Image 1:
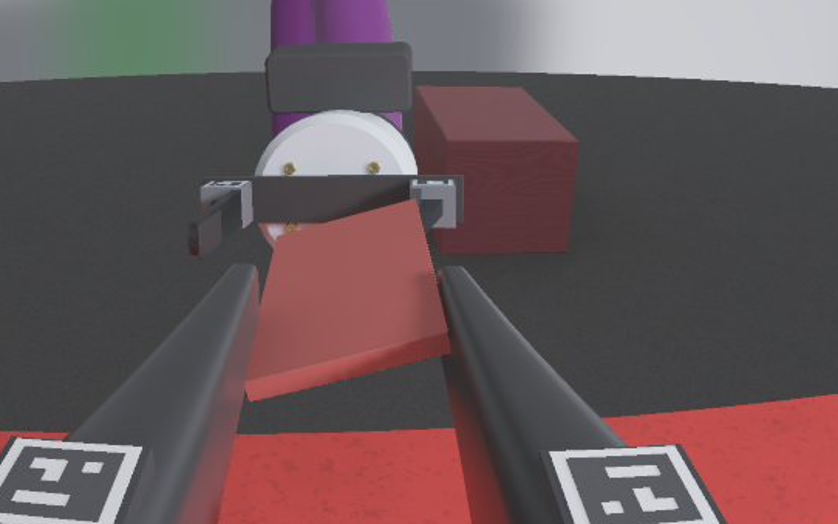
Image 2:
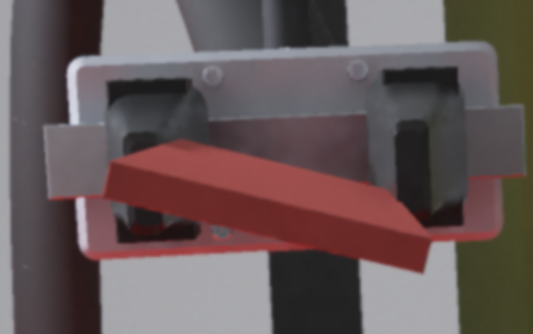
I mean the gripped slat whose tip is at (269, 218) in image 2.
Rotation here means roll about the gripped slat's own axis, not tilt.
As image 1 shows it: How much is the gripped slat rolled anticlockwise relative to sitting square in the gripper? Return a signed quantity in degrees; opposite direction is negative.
17

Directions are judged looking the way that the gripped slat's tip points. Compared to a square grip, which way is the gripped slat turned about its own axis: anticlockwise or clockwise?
anticlockwise

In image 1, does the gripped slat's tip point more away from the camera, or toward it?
away

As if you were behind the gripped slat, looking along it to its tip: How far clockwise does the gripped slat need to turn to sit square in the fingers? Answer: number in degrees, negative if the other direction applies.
17
